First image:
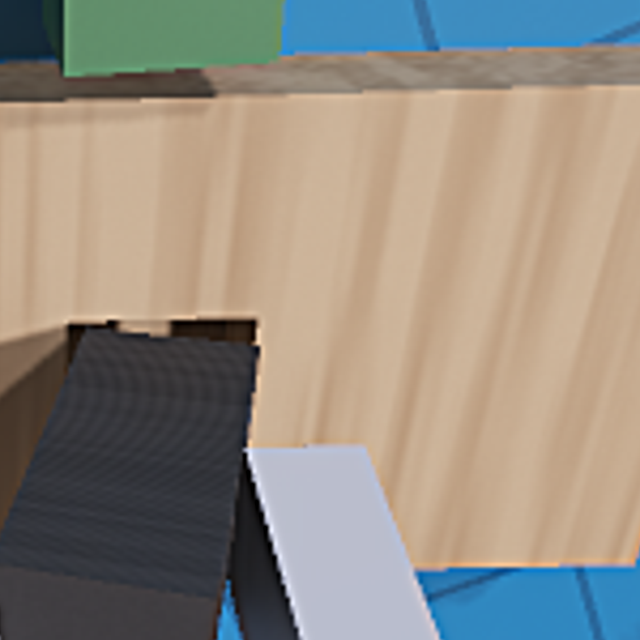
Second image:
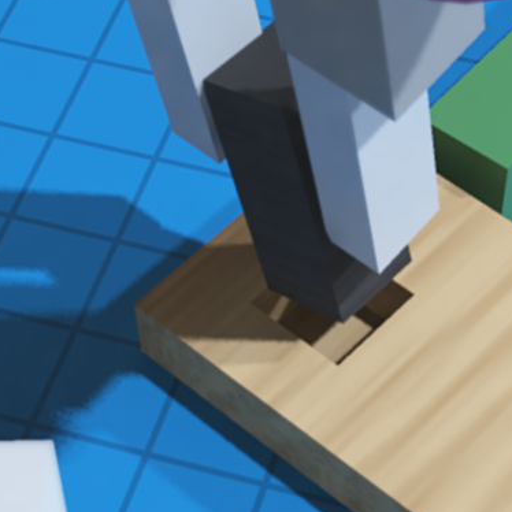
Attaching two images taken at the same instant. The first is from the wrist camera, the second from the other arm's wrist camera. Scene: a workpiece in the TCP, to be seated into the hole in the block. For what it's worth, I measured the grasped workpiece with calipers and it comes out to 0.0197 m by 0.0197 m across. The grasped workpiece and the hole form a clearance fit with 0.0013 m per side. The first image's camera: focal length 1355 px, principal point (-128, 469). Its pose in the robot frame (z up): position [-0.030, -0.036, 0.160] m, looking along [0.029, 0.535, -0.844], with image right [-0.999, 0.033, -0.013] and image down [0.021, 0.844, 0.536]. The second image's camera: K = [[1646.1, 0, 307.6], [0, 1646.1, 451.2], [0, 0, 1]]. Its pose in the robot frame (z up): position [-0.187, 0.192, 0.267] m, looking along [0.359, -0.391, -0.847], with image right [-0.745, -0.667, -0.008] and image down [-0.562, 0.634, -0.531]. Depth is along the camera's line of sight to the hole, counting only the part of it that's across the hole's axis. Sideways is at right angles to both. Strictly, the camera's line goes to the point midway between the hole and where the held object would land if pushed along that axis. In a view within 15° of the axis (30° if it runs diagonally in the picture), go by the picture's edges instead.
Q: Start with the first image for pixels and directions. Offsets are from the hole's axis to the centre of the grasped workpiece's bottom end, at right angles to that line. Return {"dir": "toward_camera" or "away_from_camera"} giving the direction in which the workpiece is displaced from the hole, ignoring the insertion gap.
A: {"dir": "toward_camera"}

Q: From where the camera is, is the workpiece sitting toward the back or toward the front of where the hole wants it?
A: front

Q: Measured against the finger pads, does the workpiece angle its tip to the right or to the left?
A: Right

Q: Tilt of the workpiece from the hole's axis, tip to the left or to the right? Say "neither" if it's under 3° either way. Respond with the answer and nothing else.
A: Right

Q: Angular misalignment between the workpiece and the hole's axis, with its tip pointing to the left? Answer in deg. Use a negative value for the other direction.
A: -16
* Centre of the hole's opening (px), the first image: (155, 402)
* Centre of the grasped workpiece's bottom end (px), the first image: (165, 411)
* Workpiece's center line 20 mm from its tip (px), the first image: (140, 501)
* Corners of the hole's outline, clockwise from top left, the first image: (67, 322), (258, 317), (237, 477), (59, 481)
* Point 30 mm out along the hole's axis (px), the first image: (202, 545)
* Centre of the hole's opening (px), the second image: (332, 298)
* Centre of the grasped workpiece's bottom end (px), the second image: (339, 275)
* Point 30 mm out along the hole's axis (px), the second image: (333, 194)
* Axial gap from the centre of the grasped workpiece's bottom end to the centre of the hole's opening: 5.5 mm
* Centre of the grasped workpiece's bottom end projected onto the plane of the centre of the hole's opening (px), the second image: (339, 293)
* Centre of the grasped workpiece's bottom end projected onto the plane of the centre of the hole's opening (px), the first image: (157, 388)

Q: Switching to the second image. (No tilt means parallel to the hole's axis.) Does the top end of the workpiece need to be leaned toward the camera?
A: Yes

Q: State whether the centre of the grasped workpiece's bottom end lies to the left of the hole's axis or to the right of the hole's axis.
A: Right

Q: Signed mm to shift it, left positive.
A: 1.3 mm

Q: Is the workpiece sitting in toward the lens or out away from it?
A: out

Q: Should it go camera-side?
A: Yes.
